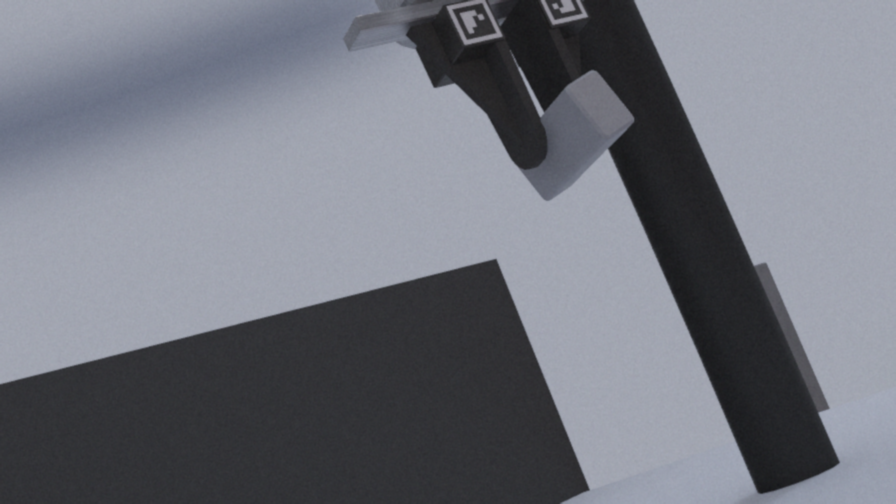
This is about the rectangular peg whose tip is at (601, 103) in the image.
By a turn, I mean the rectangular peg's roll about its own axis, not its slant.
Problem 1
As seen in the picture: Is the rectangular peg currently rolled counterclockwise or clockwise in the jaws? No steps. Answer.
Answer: Counterclockwise
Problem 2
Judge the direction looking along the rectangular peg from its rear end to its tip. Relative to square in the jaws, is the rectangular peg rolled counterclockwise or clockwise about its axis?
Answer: Clockwise
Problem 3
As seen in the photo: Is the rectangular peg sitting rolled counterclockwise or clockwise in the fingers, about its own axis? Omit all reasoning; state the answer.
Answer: Counterclockwise
